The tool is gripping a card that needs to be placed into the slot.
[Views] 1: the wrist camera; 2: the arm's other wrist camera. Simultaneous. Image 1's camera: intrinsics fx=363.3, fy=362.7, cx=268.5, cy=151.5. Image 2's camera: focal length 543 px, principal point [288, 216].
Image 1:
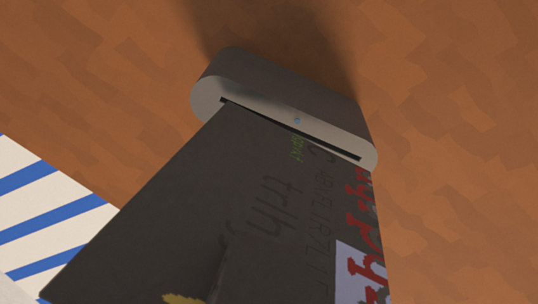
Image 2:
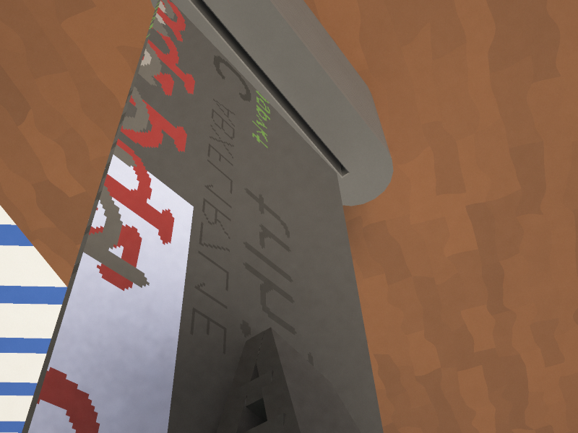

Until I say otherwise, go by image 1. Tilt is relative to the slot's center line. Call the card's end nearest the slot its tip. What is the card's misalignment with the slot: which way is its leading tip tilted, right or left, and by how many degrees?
Right, 6 degrees

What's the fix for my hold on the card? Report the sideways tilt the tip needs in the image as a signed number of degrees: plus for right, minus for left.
-6°

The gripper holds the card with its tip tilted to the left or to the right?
The tip is tilted to the right.

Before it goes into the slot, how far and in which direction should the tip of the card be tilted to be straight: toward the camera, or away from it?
6° toward the camera

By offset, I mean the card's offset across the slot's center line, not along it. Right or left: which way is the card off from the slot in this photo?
It's off to the right.
